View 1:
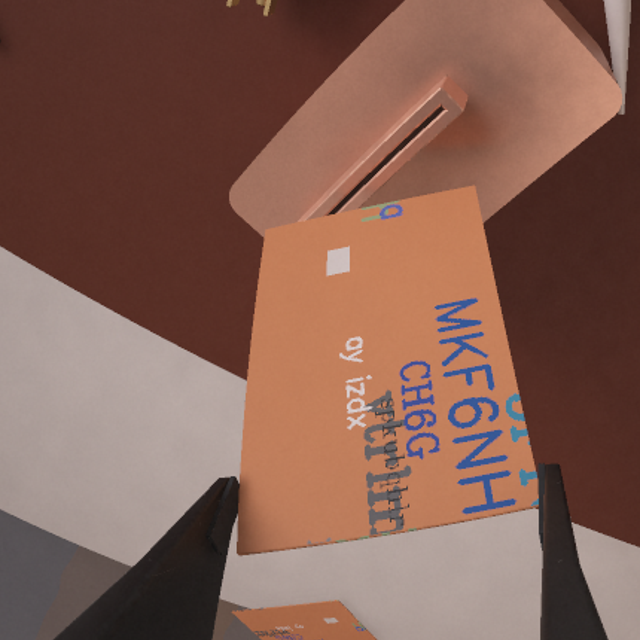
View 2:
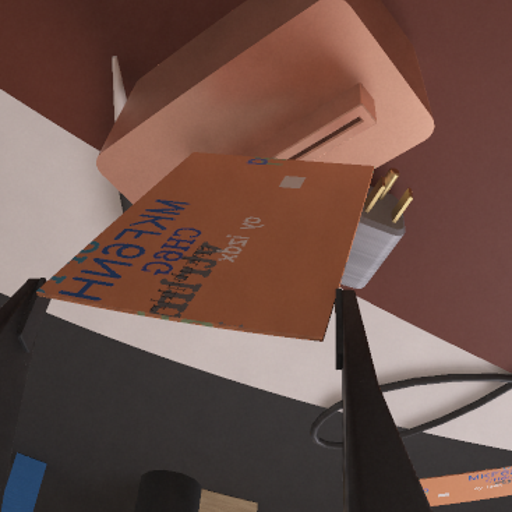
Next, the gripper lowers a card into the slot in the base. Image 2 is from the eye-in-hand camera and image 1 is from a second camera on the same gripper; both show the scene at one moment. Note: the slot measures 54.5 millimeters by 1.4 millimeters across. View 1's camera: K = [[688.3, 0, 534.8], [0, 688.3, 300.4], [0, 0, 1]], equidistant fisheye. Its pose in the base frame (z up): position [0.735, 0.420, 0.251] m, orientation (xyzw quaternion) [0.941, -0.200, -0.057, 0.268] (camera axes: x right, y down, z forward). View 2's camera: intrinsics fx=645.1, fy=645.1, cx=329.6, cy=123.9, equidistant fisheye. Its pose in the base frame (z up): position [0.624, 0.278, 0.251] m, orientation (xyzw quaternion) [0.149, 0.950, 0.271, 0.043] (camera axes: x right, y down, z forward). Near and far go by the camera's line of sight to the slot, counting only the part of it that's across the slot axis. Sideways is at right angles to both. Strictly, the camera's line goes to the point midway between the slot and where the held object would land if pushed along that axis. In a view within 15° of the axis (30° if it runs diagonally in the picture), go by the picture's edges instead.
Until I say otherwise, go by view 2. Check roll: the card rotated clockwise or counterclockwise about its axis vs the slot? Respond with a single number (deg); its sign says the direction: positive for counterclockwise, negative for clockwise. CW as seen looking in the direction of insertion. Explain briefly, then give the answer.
Across its tip, its midline runs from (198, 153) to (369, 166)
Matched to the slot, that would run from (214, 200) to (354, 115)
So it's rolled about 35° clockwise
Answer: -35
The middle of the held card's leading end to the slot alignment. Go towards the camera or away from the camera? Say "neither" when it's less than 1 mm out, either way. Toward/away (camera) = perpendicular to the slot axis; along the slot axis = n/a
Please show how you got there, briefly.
View 2: tip at (281, 160), slot at (285, 164)
View 1: tip at (368, 207), slot at (366, 180)
Let g be the gap along the axis, d the offset away from view 2's camera, and s the offset to the right in view 2
s ≈ -1.2 mm
In view 2 it looks -1.0 mm out along the axis: 0.58 g + 0.81 d = -1.0
In view 1 it looks 5.6 mm out along the axis: 0.43 g - 0.76 d + 0.49 s = 5.6
Solving: g = 5.4 mm, d = -5.1 mm
Answer: away
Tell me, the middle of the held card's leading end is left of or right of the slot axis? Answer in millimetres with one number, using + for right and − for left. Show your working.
Tip at (281, 160), slot at (285, 164)
Gap along the axis ≈ 5.4 mm
Pushed straight in, it lands at (282, 149)
Its miss has a component of 4.1 px left
Scale that way ≈ 3.35 px/mm
Offset = 4.1 / 3.35 = 1.2 mm
Answer: -1.2
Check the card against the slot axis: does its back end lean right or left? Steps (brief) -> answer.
Tip at (281, 160)
50 mm back along its center line: (229, 232)
If it were straight, that would be at (268, 285)
The difference has a component of 43.0 px left
At about 4.47 px/mm, that's 43.0 / 4.47 = 9.6 mm
Its back end leans asin(9.6 / 50) = 11° that way, so its tip points right
Answer: left
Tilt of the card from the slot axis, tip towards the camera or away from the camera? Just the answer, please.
away
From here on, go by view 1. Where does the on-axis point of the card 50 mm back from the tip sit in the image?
(372, 367)
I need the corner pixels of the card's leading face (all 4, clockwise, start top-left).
(270, 227), (469, 185), (469, 188), (271, 230)
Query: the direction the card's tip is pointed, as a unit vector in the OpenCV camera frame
[-0.19, -0.72, 0.67]
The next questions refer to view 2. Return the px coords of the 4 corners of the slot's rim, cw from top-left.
(218, 201), (356, 119), (358, 122), (221, 204)
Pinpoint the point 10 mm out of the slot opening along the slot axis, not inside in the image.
(283, 184)
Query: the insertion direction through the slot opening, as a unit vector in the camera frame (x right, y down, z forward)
[0.00, -0.53, 0.85]
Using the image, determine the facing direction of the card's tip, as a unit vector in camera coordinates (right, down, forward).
[0.16, -0.26, 0.95]
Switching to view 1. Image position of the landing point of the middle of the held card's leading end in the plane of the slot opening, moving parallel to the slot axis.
(372, 198)
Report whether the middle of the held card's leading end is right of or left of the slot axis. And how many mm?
right, 3.8 mm
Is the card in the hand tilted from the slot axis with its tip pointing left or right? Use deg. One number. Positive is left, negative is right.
17
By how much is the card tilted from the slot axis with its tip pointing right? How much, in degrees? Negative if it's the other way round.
-17
